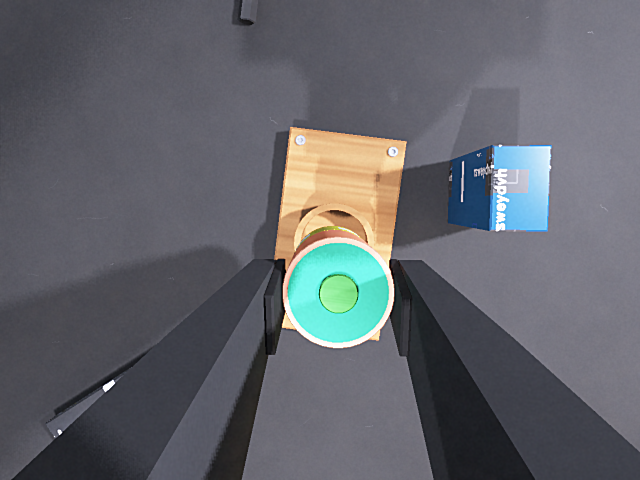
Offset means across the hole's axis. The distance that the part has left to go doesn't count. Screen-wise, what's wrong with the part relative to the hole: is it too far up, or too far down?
It's too far down on the screen.
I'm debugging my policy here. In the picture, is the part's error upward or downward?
Downward
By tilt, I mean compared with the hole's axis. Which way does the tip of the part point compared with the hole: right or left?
Left
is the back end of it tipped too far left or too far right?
right
